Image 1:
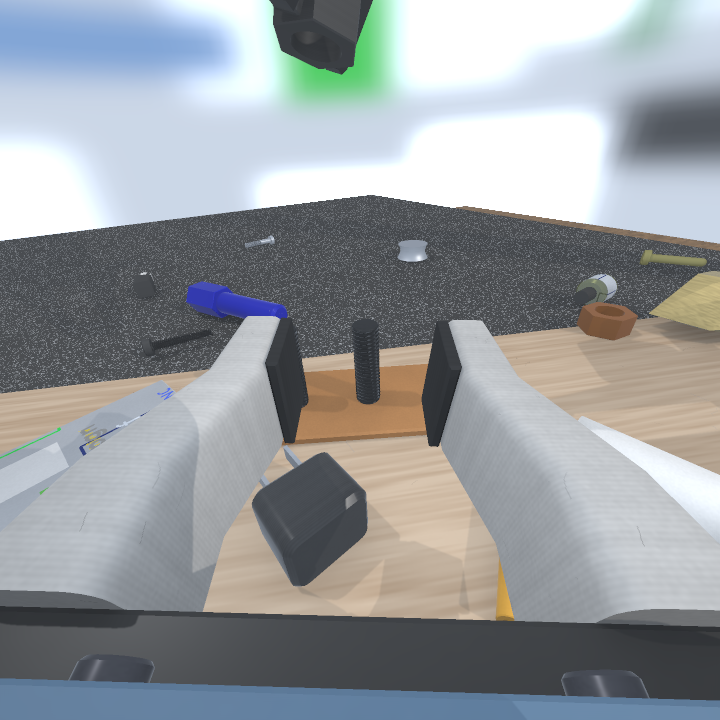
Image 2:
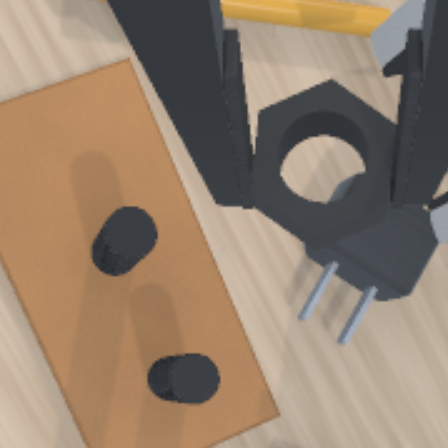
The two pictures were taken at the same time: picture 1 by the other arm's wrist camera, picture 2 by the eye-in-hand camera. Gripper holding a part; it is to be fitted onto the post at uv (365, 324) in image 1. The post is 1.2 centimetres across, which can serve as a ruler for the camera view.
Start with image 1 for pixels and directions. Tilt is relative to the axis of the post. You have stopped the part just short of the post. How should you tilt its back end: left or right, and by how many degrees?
Left, 12°
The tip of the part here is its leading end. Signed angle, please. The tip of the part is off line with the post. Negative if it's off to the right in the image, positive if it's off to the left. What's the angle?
12°
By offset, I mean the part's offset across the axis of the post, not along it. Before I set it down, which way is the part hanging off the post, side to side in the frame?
Left
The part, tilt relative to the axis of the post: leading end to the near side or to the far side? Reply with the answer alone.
near side
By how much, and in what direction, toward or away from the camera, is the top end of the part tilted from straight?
13° away from the camera
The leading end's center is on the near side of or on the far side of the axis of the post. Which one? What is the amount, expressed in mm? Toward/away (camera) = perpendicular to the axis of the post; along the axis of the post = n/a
16.0 mm to the near side
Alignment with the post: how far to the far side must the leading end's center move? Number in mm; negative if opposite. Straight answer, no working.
+16.0
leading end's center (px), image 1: (316, 47)
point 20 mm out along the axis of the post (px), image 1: (363, 279)
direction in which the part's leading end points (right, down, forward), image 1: [-0.15, 0.93, 0.33]
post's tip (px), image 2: (131, 232)
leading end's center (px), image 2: (323, 178)
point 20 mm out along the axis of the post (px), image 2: (142, 219)
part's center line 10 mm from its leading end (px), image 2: (323, 157)
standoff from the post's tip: 85.4 mm
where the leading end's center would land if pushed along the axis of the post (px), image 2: (213, 247)
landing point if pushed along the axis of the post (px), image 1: (342, 344)
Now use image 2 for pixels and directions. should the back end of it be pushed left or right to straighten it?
right
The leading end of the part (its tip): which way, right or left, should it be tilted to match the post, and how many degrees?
Left, 17°
